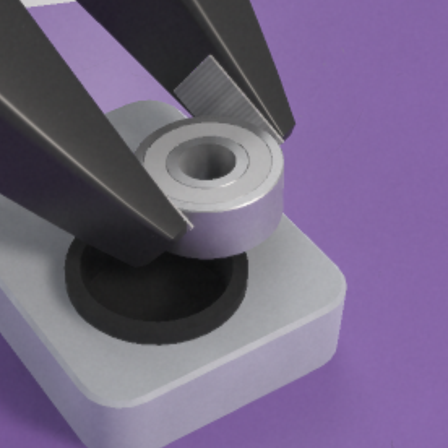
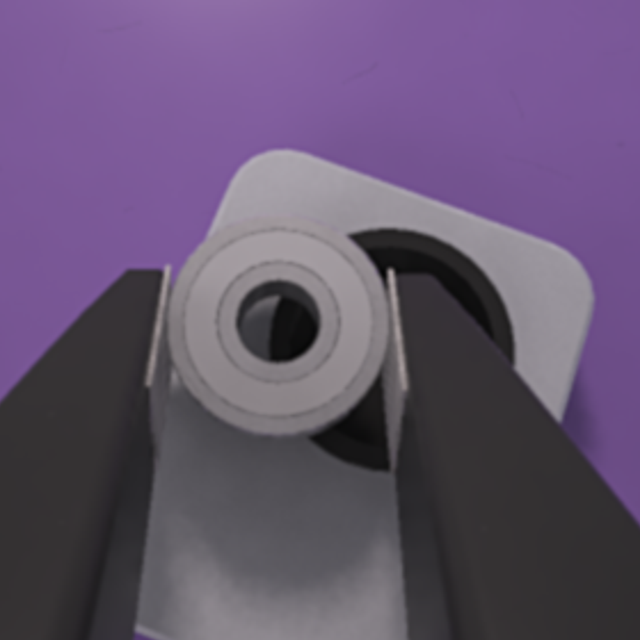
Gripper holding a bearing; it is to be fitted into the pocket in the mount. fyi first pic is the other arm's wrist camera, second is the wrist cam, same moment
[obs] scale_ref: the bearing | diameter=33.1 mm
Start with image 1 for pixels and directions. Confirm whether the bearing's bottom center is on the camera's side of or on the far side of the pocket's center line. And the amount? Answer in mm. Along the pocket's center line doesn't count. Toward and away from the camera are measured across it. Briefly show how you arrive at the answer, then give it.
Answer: Image 1: bottom at (208, 208), pocket at (156, 264)
Image 2: bottom at (278, 335), pocket at (392, 344)
Let g be the gap along the axis, d the offset away from image 1's camera, and s the offset to the right in image 1
s ≈ 11.2 mm
In image 1 it looks 12.6 mm out along the axis: 0.7 g + 0.71 d - 0.02 s = 12.6
In image 2 it looks -7.3 mm out along the axis: 0.24 g - 0.87 d + 0.43 s = -7.3
Solving: g = 3.3 mm, d = 14.8 mm
Answer: 14.8 mm to the far side
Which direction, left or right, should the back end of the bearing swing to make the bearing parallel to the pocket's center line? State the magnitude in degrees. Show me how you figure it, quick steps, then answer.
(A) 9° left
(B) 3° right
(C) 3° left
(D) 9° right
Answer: Bottom at (208, 208)
10 mm back along its center line: (207, 173)
If it were straight, that would be at (209, 174)
The difference has a component of 2.4 px left
At about 4.6 px/mm, that's 2.4 / 4.6 = 0.5 mm
Its back end leans asin(0.5 / 10) = 3° that way, so its bottom points right
Answer: B
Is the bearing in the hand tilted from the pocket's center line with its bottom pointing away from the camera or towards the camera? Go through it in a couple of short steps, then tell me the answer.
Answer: Bottom at (208, 208)
10 mm back along its center line: (207, 173)
If it were straight, that would be at (209, 174)
The difference has a component of 1.5 px away from the camera
At about 3.1 px/mm, that's 1.5 / 3.1 = 0.5 mm
Its back end leans asin(0.5 / 10) = 3° that way, so its bottom points towards the camera
Answer: Towards
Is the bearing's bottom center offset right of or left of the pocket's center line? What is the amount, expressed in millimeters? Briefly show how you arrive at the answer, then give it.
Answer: Bottom at (208, 208), pocket at (156, 264)
Gap along the axis ≈ 3.1 mm
Pushed straight in, it lands at (207, 218)
Its miss has a component of 50.4 px right
Scale that way ≈ 4.51 px/mm
Offset = 50.4 / 4.51 = 11.2 mm
Answer: 11.2 mm right
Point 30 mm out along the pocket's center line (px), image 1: (156, 160)
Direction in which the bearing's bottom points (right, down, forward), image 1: [0.08, 0.66, 0.75]
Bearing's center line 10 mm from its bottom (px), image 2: (278, 324)
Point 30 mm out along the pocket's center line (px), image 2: (417, 296)
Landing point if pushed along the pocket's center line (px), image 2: (278, 339)
